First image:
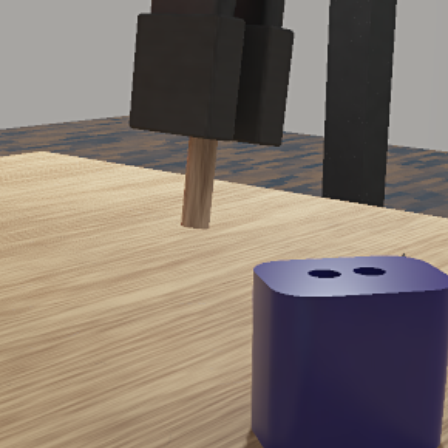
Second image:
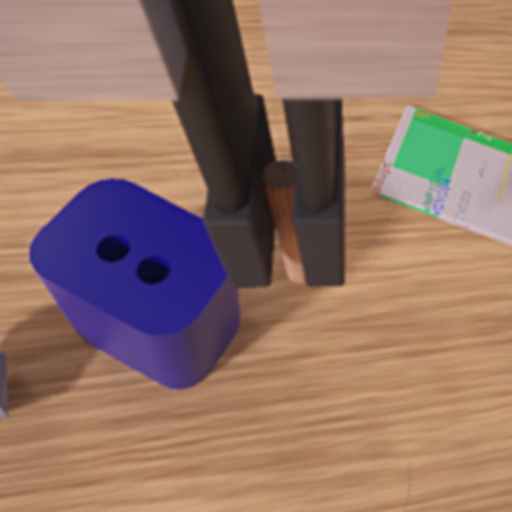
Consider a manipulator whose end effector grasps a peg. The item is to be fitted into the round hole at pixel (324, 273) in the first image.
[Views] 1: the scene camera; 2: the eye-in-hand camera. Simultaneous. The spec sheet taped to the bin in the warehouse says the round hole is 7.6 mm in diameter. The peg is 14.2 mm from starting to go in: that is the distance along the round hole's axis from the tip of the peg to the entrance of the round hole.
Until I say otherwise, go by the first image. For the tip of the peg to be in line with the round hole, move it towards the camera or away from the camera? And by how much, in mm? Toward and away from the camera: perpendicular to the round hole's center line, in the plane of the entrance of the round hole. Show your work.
The first image: bottom at (194, 226), round hole at (324, 273)
The second image: bottom at (300, 270), round hole at (153, 269)
Let g be the gap along the axis, d the offset away from the first image's camera, and s the offset to the right in the first image
s ≈ -28.0 mm
In the first image it looks 8.5 mm out along the axis: 0.97 g + 0.26 d + 0.02 s = 8.5
In the second image it looks 27.8 mm across the axis (right is positive): -0.92 d - 0.4 s = 27.8
Solving: g = 14.2 mm, d = -18.0 mm
Answer: away, 18.0 mm
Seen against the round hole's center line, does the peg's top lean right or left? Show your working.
Bottom at (194, 226)
10 mm back along its center line: (199, 177)
If it were straight, that would be at (194, 177)
The difference has a component of 4.8 px right
At about 4.98 px/mm, that's 4.8 / 4.98 = 1.0 mm
Its top leans asin(1.0 / 10) = 6° that way, so its bottom points left
Answer: right
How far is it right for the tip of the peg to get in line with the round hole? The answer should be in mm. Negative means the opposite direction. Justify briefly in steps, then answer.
Bottom at (194, 226), round hole at (324, 273)
Gap along the axis ≈ 14.2 mm
Pushed straight in, it lands at (195, 293)
Its miss has a component of 128.4 px left
Scale that way ≈ 4.58 px/mm
Offset = 128.4 / 4.58 = 28.0 mm
Answer: 28.0
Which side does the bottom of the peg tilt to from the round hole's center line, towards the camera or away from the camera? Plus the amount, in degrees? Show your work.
If it were straight, the peg would be seen about 77° from end-on
It's seen about 84° from end-on
Its top leans 84 - 77 = 7° away from the camera, so its bottom points towards the camera
Answer: towards, 7 degrees
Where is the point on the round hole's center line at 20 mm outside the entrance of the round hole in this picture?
(328, 185)
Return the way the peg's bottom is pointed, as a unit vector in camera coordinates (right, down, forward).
[-0.12, 0.96, 0.25]
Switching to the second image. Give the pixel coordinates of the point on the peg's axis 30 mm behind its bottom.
(284, 190)
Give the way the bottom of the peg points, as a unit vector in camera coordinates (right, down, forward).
[0.00, 0.51, 0.86]
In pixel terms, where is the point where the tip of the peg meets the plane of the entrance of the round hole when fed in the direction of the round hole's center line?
(296, 299)
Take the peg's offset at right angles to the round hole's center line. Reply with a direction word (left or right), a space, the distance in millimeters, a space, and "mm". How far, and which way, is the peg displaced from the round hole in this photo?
right 31.3 mm
